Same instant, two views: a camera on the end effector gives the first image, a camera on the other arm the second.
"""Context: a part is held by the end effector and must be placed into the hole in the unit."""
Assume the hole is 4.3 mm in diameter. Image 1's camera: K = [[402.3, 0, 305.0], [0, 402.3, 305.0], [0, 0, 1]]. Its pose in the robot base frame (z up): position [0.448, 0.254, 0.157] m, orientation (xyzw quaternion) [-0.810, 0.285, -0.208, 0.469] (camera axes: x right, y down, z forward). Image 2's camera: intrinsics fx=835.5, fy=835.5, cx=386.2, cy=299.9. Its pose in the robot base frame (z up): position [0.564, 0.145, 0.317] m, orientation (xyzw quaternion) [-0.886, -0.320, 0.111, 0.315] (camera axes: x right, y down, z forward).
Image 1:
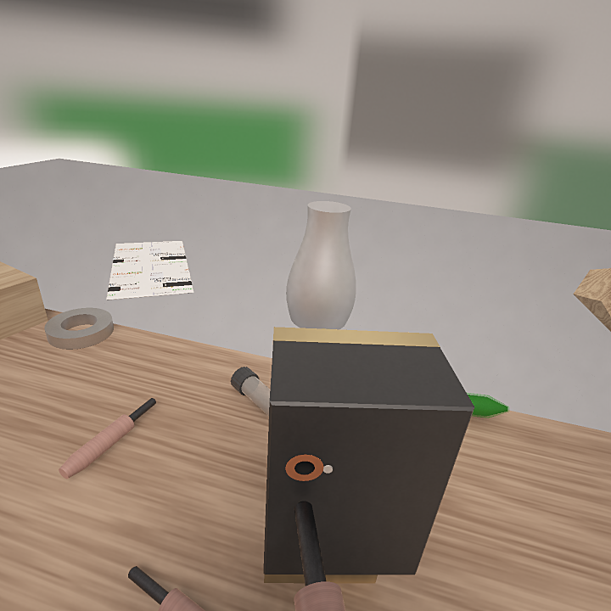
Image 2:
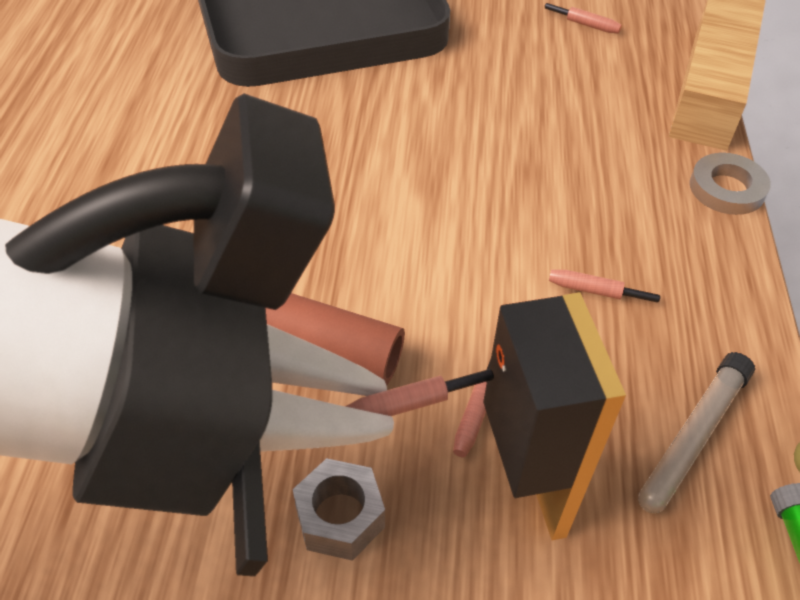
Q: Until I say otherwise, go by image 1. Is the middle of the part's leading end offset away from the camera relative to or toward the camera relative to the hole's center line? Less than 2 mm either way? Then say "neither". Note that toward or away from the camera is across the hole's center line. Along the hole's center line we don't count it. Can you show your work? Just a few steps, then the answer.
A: Image 1: leading end at (302, 505), hole at (304, 467)
Image 2: leading end at (492, 374), hole at (500, 356)
Let g be the gap along the axis, d the offset away from image 1's camera, and s the offset to the right in image 1
s ≈ -0.7 mm
In image 1 it looks 7.6 mm out along the axis: 0.77 g + 0.64 d = 7.6
In image 2 it looks 5.5 mm across the axis (down is positive): 0.62 d + 0.78 s = 5.5
Solving: g = 1.8 mm, d = 9.8 mm
Answer: away
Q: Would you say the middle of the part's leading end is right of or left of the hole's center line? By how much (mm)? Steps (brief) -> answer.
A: Leading end at (302, 505), hole at (304, 467)
Gap along the axis ≈ 1.8 mm
Pushed straight in, it lands at (302, 497)
Its miss has a component of 3.2 px left
Scale that way ≈ 4.58 px/mm
Offset = 3.2 / 4.58 = 0.7 mm
Answer: 0.7 mm left
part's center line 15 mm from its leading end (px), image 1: (314, 577)
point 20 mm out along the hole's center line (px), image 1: (308, 566)
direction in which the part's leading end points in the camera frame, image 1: [-0.16, -0.48, 0.86]
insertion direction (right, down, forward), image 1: [-0.03, -0.48, 0.88]
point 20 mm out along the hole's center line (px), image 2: (442, 365)
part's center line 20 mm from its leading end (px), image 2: (438, 389)
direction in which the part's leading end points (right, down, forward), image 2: [0.95, -0.24, 0.20]
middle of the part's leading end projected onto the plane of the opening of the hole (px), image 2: (497, 373)
